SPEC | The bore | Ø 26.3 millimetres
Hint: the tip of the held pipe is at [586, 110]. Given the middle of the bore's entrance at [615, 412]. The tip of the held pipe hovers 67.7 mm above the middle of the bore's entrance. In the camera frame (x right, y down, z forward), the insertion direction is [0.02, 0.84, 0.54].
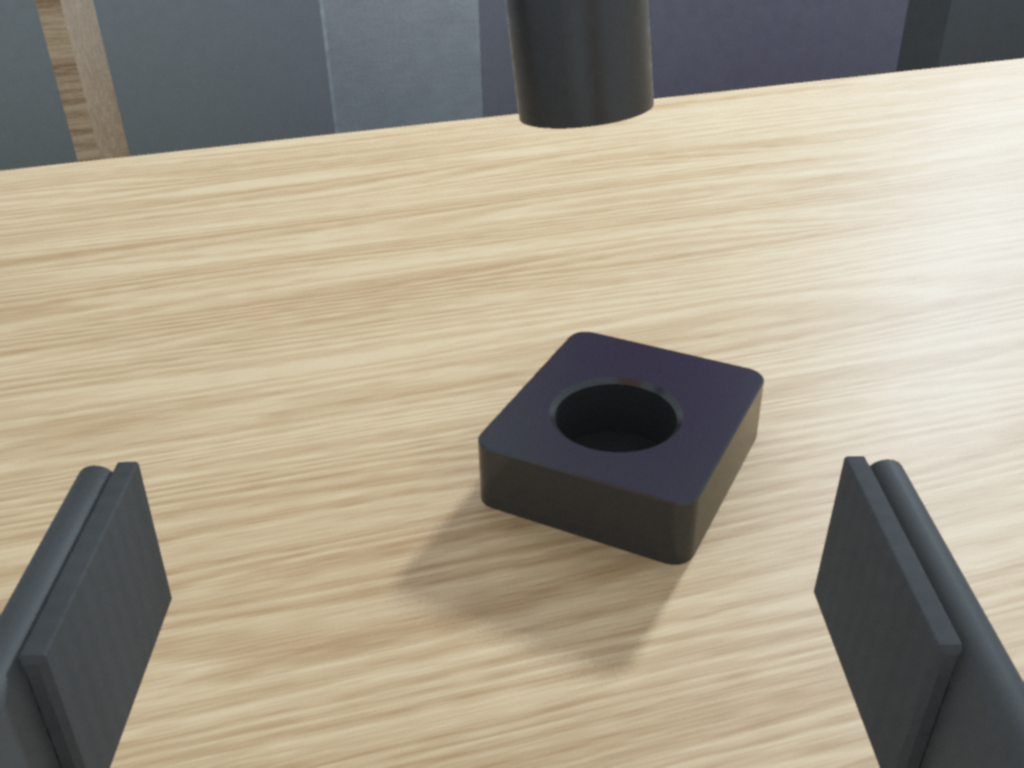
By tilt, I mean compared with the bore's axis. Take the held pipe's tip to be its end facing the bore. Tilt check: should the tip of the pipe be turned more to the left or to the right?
left
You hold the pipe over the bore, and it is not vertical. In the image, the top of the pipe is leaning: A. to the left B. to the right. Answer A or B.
A
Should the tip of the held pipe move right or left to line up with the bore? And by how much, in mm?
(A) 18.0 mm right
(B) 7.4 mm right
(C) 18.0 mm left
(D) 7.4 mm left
B
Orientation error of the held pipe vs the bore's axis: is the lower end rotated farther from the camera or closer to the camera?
closer
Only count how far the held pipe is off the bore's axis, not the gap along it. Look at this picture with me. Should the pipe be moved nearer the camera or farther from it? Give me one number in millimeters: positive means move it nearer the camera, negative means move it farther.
-6.4 mm
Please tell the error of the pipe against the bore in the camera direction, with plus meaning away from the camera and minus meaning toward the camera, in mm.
-6.4 mm
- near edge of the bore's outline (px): [615, 448]
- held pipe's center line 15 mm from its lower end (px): [578, 20]
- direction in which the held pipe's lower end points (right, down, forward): [0.12, 0.88, 0.46]
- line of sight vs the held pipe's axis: 77 degrees
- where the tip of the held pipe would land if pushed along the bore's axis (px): [580, 428]
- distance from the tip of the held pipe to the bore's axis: 9.8 mm
